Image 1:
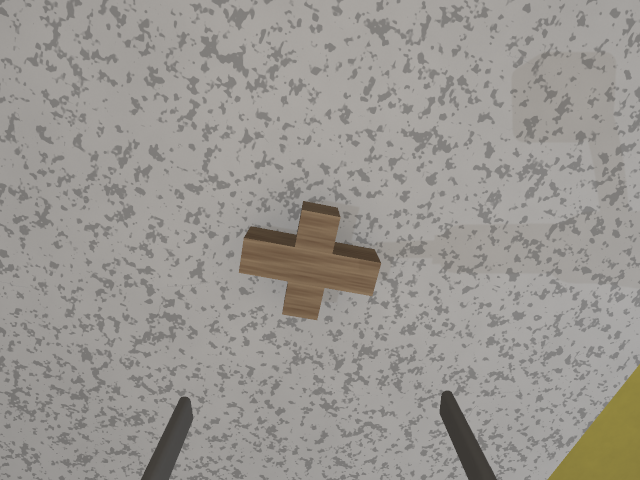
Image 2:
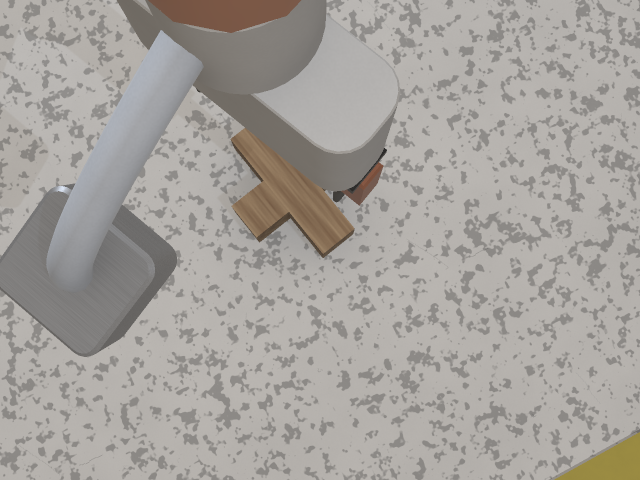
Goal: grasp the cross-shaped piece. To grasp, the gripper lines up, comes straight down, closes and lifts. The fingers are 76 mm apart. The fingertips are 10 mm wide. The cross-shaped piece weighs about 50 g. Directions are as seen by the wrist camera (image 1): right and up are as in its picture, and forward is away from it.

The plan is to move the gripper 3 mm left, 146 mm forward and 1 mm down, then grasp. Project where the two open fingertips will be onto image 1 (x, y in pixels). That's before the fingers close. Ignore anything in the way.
(260, 312) and (366, 310)

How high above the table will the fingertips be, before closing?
8 mm

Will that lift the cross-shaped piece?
No
